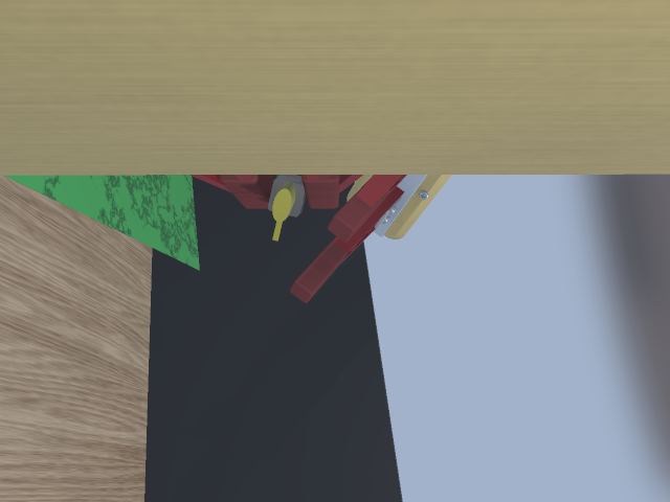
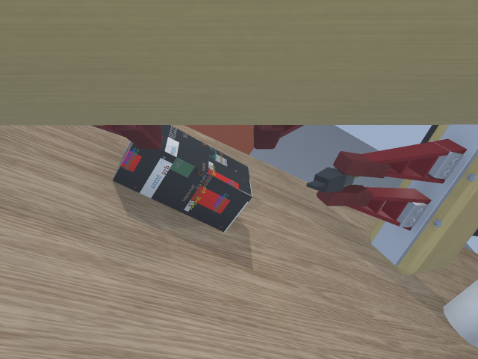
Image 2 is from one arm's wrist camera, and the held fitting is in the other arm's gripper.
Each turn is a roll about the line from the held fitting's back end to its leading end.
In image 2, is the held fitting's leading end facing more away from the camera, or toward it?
Toward
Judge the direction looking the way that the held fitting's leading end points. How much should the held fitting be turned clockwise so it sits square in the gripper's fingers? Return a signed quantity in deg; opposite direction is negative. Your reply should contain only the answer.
-14
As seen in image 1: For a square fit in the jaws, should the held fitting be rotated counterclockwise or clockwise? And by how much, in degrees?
Counterclockwise, 14 degrees
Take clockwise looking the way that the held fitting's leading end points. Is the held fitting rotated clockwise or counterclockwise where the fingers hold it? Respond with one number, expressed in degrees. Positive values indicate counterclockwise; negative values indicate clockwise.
-14
